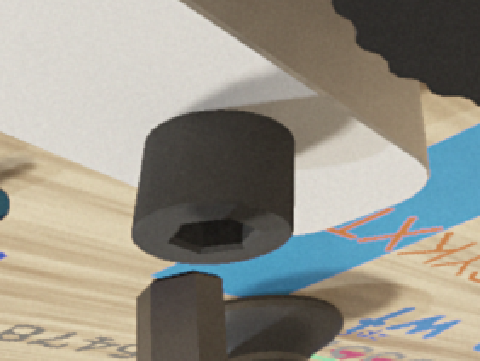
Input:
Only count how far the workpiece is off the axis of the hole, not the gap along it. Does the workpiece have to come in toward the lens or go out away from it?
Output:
out
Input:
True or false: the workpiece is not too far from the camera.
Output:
True
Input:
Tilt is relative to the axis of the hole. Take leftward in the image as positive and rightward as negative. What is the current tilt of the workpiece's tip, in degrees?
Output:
8°
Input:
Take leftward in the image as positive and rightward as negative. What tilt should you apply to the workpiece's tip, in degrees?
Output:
-8°
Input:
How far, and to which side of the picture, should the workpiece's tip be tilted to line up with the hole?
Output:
8° to the right
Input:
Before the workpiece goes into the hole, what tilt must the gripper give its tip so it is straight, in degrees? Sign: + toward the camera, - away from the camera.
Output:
-3°
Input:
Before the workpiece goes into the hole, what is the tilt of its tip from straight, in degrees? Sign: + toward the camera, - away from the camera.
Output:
+3°
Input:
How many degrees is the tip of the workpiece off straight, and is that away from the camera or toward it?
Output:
3°, toward the camera
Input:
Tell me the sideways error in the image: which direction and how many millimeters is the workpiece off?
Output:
Left, 3.6 mm
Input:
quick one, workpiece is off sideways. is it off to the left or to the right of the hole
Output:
to the left
